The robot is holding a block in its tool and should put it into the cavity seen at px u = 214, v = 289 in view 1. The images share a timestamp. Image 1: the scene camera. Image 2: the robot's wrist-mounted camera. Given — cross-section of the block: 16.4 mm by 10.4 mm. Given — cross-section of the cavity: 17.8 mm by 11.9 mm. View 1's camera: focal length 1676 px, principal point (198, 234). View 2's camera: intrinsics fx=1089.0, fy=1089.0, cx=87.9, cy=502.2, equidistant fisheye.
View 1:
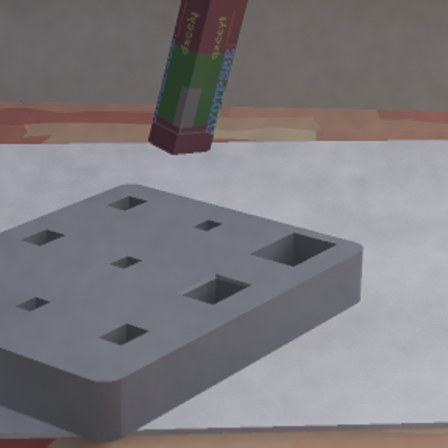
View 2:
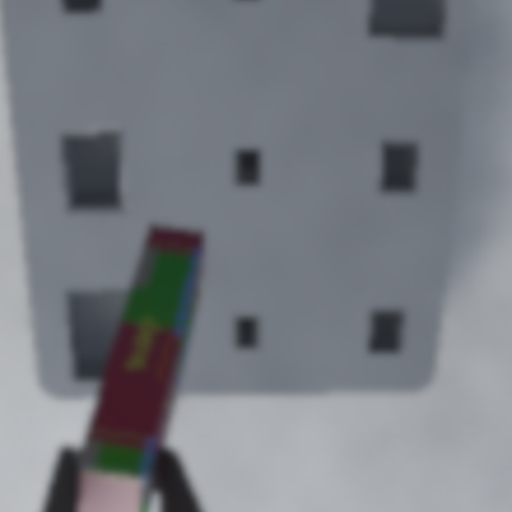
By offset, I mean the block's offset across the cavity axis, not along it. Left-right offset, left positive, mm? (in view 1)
11.3 mm
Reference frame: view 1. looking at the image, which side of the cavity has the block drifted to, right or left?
left
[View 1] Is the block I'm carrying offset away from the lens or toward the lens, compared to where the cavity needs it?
It's offset away from the lens.
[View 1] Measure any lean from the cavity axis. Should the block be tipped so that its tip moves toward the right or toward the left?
Its tip should move toward the right.
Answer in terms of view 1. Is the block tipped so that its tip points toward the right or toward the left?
Its tip points toward the left.
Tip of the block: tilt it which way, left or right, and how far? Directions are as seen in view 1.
13° to the right
